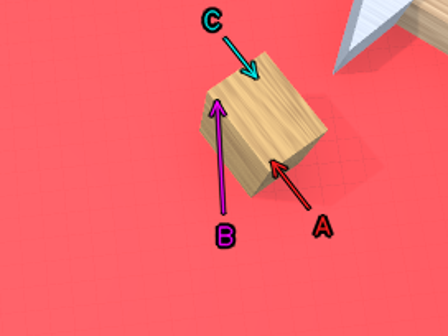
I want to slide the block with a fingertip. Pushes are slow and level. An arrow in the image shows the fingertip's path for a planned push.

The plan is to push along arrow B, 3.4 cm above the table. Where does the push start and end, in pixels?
From (223, 213) to (217, 101)

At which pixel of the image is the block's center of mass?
(257, 130)

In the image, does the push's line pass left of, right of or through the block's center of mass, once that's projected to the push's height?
Left of it

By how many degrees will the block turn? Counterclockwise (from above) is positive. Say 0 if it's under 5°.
-22
